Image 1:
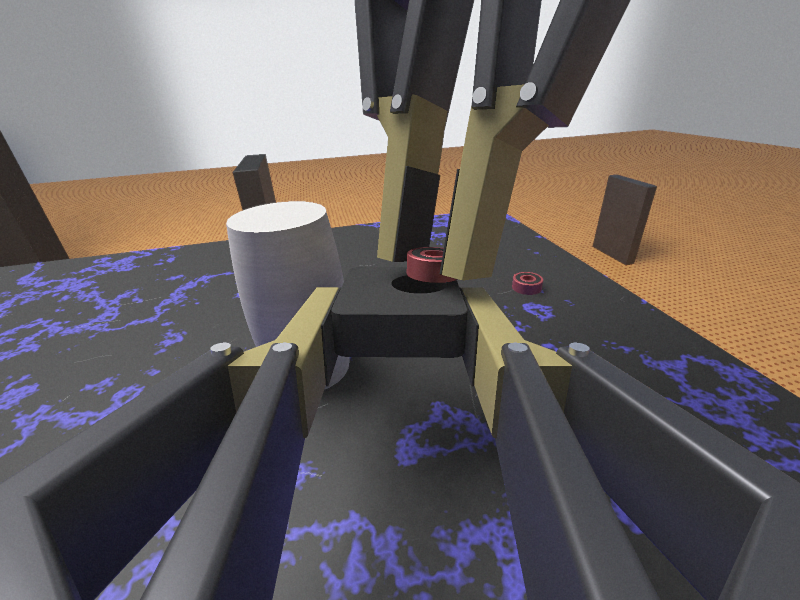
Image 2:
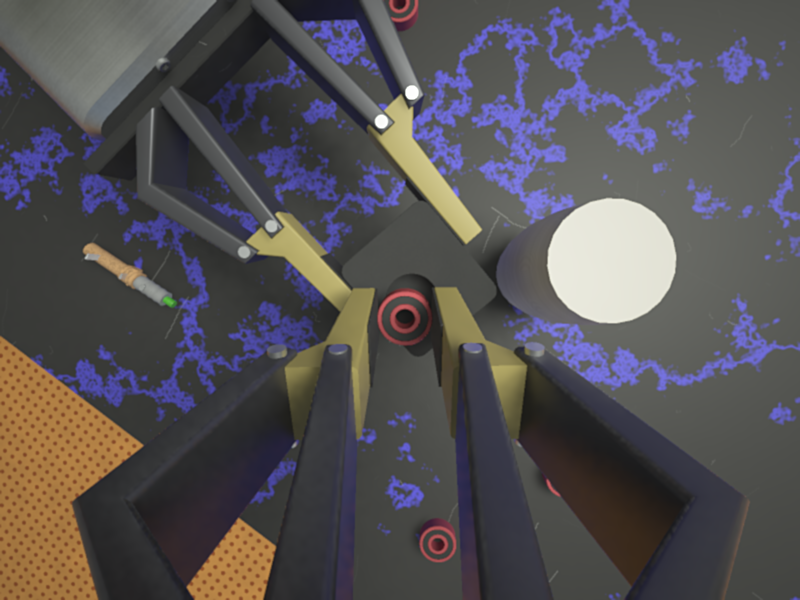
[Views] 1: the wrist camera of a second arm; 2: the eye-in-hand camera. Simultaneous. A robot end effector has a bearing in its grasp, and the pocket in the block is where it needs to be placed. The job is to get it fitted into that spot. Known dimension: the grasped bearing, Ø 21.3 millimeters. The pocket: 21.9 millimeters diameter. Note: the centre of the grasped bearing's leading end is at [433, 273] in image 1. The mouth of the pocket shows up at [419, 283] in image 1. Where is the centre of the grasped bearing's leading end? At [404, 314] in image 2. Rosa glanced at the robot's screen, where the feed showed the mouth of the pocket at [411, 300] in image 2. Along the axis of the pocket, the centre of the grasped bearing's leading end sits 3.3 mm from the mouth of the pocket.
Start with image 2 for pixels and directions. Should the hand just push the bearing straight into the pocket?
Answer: Not yet. Shift the bearing 3 mm to the right and 5 mm toward the top of the picture. Then slide it straight in.
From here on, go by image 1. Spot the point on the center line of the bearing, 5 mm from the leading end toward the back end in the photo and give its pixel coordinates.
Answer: [434, 261]
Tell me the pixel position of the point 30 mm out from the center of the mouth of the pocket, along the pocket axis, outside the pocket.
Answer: [420, 205]
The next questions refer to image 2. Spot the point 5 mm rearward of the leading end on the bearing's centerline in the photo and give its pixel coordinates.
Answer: [404, 317]
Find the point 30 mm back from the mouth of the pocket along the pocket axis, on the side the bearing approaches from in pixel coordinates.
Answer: [414, 314]
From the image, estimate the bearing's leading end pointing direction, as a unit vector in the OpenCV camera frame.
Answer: [0.01, -0.18, 0.98]
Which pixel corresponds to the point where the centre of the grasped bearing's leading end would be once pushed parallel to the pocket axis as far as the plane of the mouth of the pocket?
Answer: [404, 312]
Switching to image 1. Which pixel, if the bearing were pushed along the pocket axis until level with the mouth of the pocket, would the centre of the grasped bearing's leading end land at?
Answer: [433, 281]
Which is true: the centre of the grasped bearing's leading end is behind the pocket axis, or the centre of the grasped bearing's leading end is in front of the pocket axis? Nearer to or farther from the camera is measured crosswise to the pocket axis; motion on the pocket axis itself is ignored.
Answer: Behind
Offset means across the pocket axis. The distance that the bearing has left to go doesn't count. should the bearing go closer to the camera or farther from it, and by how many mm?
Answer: closer to the camera, 2 mm
